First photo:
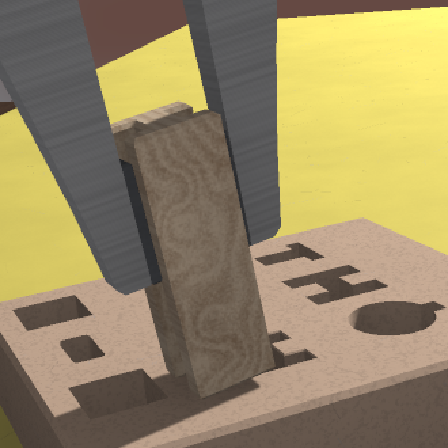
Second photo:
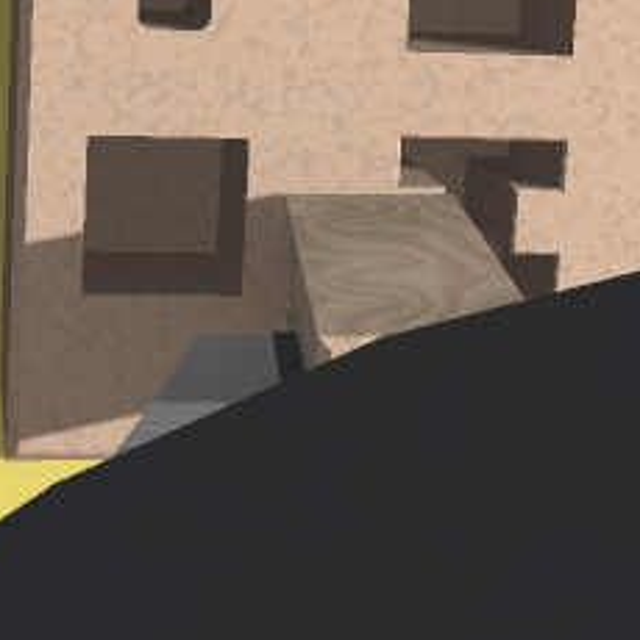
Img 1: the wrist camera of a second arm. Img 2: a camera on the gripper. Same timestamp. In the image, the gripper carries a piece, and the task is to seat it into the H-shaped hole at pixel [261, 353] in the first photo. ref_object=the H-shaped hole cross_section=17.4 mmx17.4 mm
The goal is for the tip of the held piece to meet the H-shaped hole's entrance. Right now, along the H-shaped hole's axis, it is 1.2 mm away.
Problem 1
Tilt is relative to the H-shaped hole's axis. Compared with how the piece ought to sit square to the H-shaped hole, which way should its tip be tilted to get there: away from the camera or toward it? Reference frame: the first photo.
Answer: Toward it

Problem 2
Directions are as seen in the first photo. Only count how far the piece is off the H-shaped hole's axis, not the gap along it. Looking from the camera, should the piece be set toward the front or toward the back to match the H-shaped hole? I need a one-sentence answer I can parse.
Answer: It should be set toward the back.

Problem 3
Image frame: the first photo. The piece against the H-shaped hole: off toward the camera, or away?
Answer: toward the camera

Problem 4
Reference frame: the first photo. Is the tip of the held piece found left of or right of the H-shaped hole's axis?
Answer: Left

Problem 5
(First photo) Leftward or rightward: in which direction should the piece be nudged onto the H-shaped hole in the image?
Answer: Rightward

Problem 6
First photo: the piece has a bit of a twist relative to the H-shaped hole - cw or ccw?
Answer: ccw

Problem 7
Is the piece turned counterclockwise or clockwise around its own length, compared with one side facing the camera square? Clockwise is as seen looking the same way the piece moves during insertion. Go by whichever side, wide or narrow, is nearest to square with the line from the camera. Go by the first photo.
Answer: Counterclockwise

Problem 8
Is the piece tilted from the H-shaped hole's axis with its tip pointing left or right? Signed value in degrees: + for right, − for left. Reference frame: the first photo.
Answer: 7
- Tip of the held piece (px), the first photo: (220, 371)
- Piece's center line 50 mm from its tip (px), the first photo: (163, 139)
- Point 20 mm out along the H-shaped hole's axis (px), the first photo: (253, 266)
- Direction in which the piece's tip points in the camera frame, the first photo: [0.22, 0.87, 0.45]
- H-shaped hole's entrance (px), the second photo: (478, 221)
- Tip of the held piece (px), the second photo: (366, 273)
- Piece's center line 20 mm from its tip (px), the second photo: (386, 326)
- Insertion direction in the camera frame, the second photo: [-0.13, -0.15, 0.98]
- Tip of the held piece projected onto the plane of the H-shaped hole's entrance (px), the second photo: (364, 270)
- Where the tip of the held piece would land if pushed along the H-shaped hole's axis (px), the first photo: (221, 376)

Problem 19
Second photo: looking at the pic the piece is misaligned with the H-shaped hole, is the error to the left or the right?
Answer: to the left

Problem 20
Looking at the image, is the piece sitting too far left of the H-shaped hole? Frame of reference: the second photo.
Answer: Yes

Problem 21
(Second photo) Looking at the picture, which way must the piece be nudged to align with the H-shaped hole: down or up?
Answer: Up
